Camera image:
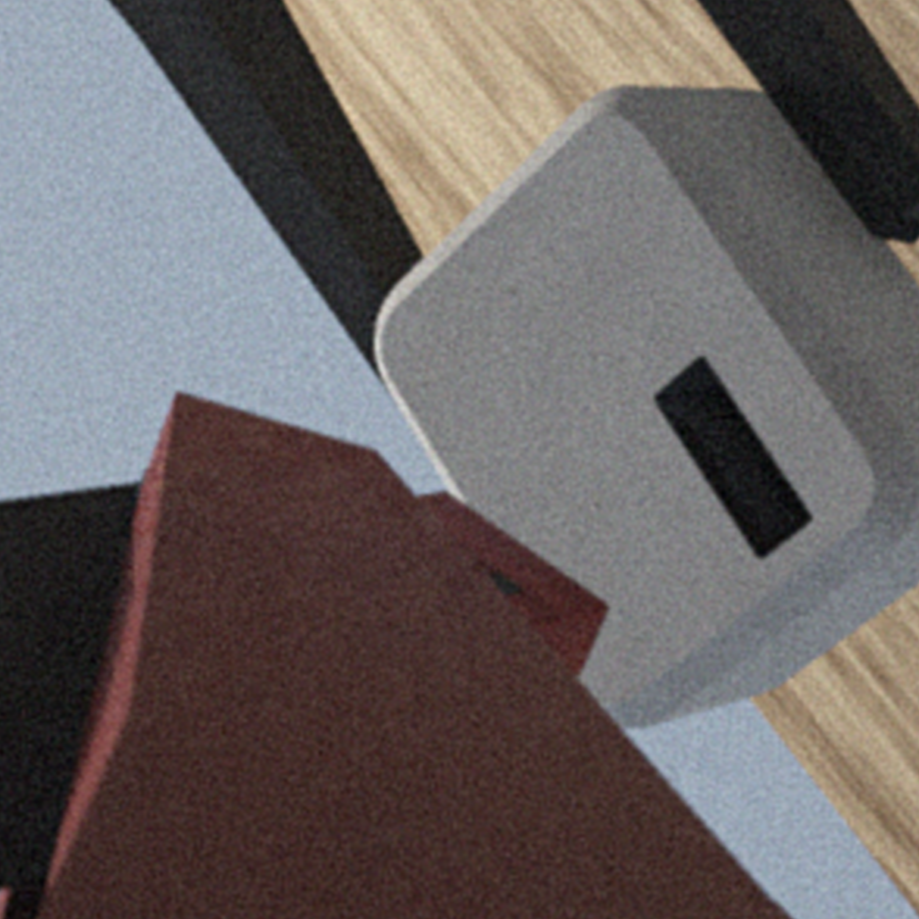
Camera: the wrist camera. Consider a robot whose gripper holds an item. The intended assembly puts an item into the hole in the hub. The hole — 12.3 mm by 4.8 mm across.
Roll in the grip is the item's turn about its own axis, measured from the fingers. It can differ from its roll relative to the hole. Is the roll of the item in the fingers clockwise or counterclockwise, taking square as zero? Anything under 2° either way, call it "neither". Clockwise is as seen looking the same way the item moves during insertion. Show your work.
Across its tip, its midline runs from [497, 616] to [527, 544]
Square in the fingers, that would run from [497, 616] to [527, 544]
So it's rolled about 0°
=> neither

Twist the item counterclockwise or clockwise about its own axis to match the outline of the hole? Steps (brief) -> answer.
Across its tip, its midline runs from [497, 616] to [527, 544]
Matched to the hole, that would run from [486, 602] to [539, 557]
So it's rolled about 26° counterclockwise
=> Clockwise

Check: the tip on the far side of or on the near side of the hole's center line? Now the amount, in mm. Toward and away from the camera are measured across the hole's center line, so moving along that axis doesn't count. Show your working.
Tip at [512, 580], hole at [730, 456]
Gap along the axis ≈ 25.0 mm
Pushed straight in, it lands at [756, 530]
Its miss has a component of 9.0 px to the near side
Scale that way ≈ 14.36 px/mm
Offset = 9.0 / 14.36 = 0.6 mm
=> 0.6 mm to the near side

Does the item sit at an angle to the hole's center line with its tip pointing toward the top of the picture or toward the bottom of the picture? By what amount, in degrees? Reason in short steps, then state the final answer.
Tip at [512, 580]
30 mm back along its center line: [122, 660]
If it were straight, that would be at [122, 660]
The difference has a component of 0.0 px toward the bottom of the picture
At about 22.31 px/mm, that's 0.0 / 22.31 = 0.0 mm
Its rear end leans asin(0.0 / 30) = 0° that way
=> 0°

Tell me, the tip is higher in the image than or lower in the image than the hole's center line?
Lower

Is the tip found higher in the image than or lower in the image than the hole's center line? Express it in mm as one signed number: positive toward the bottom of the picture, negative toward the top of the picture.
4.7

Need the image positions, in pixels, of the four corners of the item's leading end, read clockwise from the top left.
[445, 487], [613, 604], [582, 677], [417, 557]

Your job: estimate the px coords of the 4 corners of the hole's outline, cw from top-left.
[650, 397], [702, 352], [815, 519], [759, 562]

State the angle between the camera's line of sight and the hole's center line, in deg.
32

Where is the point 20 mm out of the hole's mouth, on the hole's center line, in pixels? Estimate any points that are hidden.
[540, 487]
